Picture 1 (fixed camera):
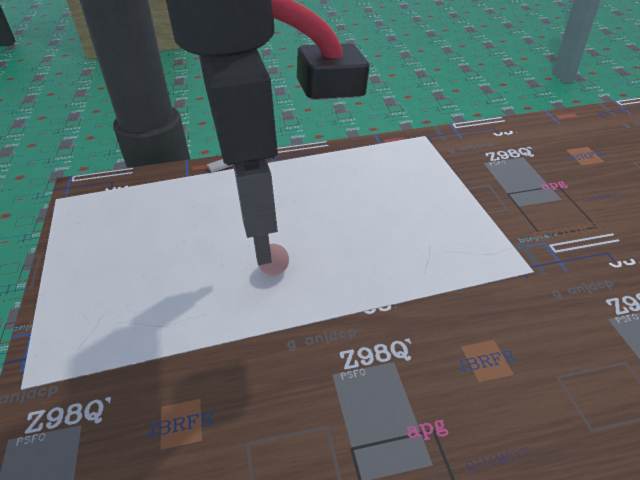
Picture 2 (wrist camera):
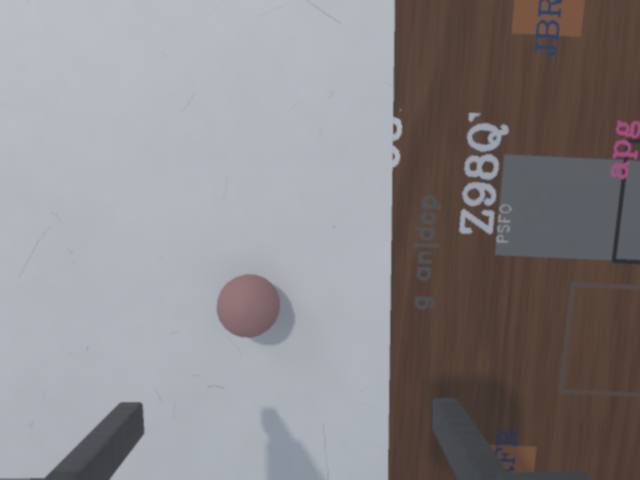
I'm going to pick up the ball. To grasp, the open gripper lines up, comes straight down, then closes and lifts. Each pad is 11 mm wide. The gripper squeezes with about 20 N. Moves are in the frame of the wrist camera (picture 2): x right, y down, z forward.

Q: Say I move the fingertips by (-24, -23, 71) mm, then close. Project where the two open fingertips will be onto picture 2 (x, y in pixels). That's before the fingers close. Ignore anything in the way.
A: (162, 303) and (341, 301)

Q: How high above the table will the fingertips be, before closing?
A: 14 mm

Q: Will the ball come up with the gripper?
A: Yes.

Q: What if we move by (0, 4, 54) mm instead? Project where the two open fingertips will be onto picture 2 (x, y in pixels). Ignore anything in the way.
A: (200, 370) and (396, 367)

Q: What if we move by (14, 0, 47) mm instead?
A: (228, 366) and (432, 363)

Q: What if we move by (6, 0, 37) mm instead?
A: (201, 375) and (419, 372)

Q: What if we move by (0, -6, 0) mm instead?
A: (145, 398) and (431, 394)
